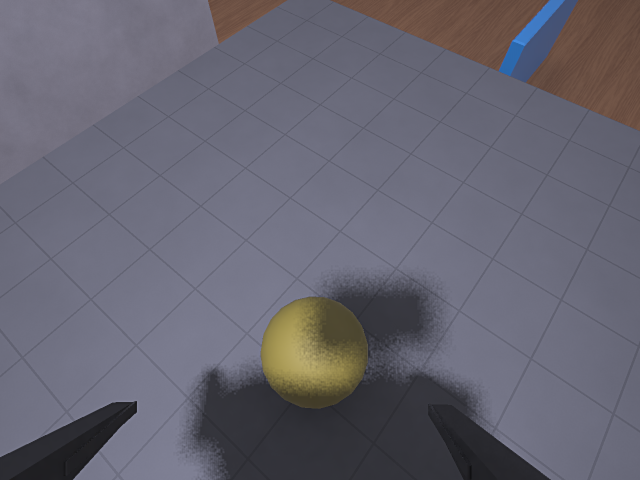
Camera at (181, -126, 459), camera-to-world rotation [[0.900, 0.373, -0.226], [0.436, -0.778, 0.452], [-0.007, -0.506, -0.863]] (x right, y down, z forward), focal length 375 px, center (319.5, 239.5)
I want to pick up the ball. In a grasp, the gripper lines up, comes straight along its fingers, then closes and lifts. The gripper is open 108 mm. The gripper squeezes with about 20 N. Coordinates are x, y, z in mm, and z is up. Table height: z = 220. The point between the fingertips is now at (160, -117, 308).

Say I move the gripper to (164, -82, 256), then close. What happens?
It's held firmly, and lifts cleanly.
